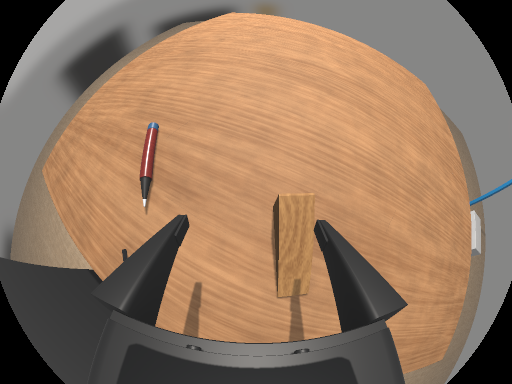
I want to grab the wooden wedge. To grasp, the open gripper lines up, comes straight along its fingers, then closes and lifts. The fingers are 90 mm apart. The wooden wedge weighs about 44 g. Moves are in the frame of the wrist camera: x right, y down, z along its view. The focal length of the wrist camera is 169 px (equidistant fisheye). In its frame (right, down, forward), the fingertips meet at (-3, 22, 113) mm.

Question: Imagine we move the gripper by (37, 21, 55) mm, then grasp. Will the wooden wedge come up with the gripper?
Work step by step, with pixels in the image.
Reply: Open fingertips: (245, 232) and (328, 232)
Their height above the table: 7 mm
Way in: clear.
The fingers overlap it by 27 mm from their tips.
Width at the pads: 33 mm
Once gripped, the pads press on it head-on.
Weight: about 44 g
Center of mass: (293, 236)
The pads can hold that.
Answer: Yes
